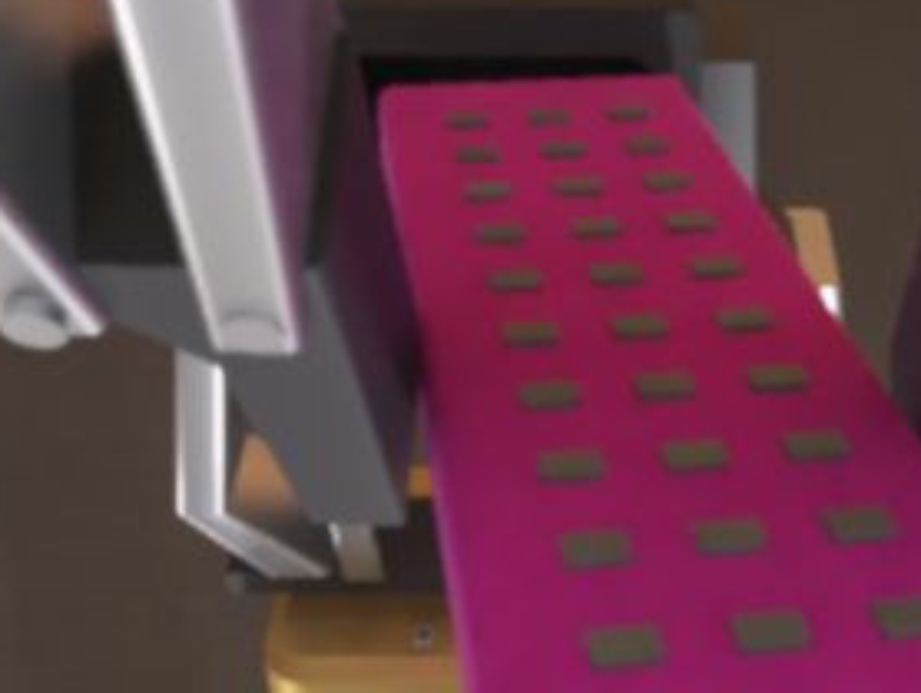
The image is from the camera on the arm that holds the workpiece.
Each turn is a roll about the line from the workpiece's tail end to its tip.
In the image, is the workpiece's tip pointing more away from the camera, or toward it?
away
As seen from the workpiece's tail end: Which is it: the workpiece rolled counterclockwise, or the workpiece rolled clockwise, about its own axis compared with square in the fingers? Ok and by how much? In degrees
0 degrees
